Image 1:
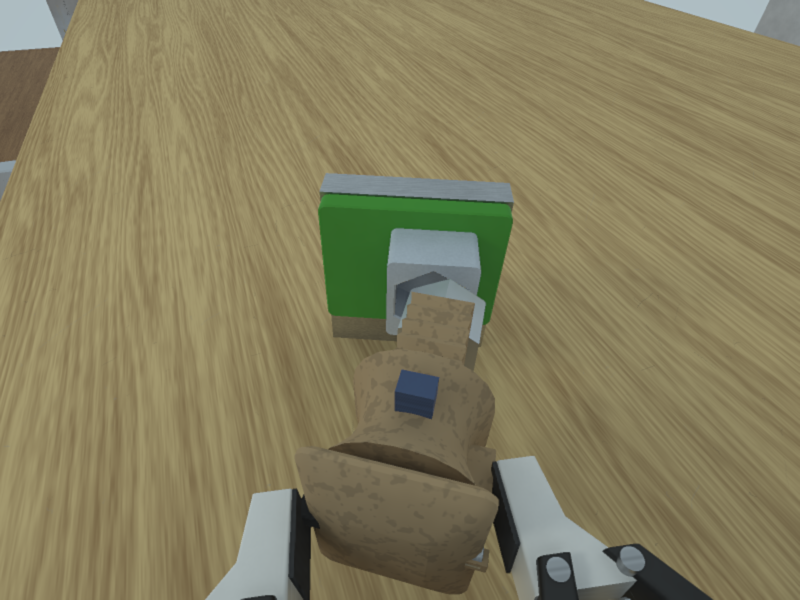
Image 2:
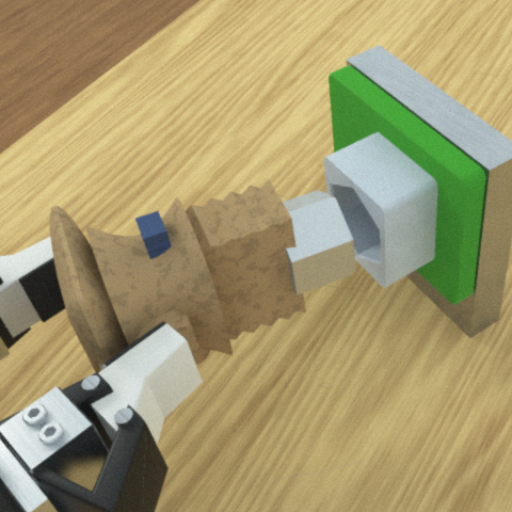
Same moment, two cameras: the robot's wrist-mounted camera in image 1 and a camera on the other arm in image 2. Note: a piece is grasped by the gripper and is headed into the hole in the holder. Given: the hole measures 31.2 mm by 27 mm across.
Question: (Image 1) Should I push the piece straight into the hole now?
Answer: Not yet. Swing the piece's back end 10.5° to the right, pivoting on its tip. Move the piece 6 mm to the left and 7 mm further from the camera. Then slide it straight in.
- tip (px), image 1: (446, 309)
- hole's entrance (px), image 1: (430, 303)
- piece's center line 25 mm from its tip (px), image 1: (433, 362)
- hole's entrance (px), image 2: (355, 223)
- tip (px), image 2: (338, 230)
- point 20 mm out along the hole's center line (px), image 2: (305, 250)
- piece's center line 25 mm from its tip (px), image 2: (265, 256)
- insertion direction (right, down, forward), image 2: [0.81, -0.45, 0.38]
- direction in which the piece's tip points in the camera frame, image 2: [0.90, -0.34, 0.26]
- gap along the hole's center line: 10 mm
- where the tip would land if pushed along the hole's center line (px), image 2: (363, 217)
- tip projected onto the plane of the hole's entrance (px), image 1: (446, 290)

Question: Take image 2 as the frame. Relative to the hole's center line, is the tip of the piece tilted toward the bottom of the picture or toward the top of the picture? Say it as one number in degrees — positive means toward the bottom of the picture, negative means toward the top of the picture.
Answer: +7.9
